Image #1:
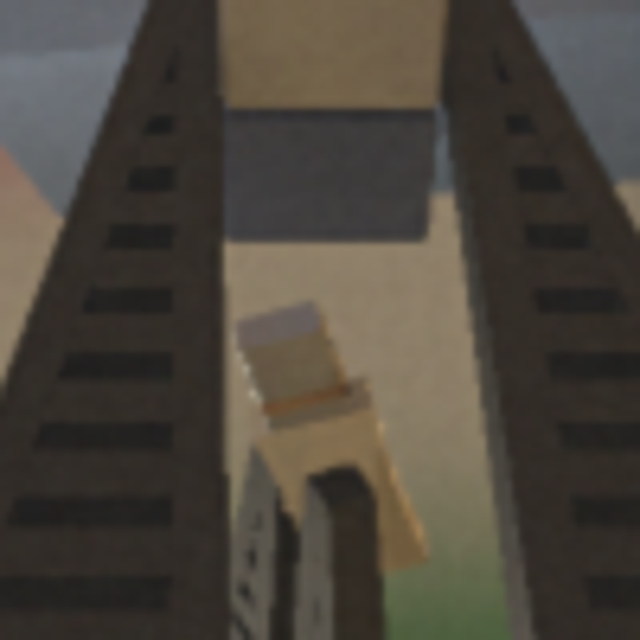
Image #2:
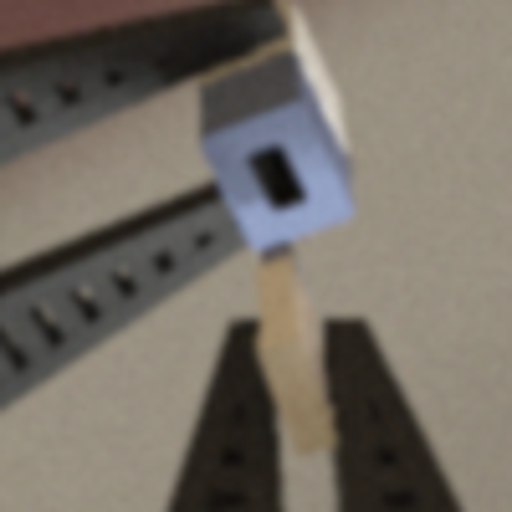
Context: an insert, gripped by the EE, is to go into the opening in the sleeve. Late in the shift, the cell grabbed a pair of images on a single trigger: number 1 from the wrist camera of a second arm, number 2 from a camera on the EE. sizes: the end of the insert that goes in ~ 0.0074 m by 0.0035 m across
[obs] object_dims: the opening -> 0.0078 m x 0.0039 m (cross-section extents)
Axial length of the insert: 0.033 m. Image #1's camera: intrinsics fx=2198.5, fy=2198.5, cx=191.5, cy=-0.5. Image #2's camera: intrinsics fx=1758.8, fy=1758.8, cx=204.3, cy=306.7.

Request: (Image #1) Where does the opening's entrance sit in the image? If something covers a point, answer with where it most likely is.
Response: (321, 191)
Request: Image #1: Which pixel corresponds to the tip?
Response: (277, 325)
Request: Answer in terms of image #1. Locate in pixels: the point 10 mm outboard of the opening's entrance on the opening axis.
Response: (317, 288)
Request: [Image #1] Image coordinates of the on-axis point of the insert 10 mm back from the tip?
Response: (307, 401)
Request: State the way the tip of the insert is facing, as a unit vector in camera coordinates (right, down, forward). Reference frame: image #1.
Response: [-0.28, -0.73, -0.62]
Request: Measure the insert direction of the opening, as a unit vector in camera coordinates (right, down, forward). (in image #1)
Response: [0.00, -0.83, -0.56]
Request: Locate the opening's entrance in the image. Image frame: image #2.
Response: (277, 178)
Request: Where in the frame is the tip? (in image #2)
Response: (286, 274)
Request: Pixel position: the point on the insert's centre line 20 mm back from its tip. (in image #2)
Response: (293, 343)
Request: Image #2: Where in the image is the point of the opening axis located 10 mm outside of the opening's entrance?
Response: (281, 231)
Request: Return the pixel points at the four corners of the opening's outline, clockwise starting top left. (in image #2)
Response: (246, 157), (279, 144), (307, 200), (274, 212)
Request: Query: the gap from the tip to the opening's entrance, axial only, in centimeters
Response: 1.32 cm
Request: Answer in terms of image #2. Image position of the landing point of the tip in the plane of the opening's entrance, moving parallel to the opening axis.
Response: (280, 204)
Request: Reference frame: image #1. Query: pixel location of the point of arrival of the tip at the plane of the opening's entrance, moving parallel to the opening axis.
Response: (281, 199)
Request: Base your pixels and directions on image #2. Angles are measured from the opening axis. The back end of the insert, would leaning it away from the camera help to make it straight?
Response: Yes
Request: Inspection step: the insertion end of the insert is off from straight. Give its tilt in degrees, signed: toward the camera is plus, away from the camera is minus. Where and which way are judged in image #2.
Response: -17°
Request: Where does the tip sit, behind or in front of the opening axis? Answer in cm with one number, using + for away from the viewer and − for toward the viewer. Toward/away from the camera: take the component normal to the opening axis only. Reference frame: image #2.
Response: 0.33
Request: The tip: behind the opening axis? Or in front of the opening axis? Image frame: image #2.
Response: Behind
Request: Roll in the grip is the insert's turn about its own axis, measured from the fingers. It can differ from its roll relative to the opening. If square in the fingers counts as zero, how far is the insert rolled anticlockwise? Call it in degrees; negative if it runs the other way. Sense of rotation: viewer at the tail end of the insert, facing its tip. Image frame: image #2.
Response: 20
